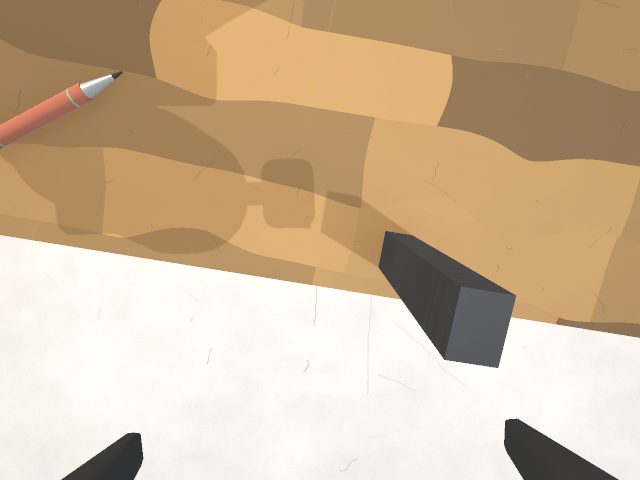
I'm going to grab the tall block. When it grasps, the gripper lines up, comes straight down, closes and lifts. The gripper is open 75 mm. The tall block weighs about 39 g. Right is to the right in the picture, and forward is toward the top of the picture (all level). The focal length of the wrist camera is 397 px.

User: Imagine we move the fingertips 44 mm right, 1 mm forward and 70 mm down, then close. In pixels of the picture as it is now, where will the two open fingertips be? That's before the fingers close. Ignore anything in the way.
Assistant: (336, 319) and (532, 313)

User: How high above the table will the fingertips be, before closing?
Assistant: 84 mm

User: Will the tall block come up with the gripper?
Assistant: Yes.

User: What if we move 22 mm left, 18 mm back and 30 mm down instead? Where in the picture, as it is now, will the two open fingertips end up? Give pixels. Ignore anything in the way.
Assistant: (113, 435) and (375, 425)
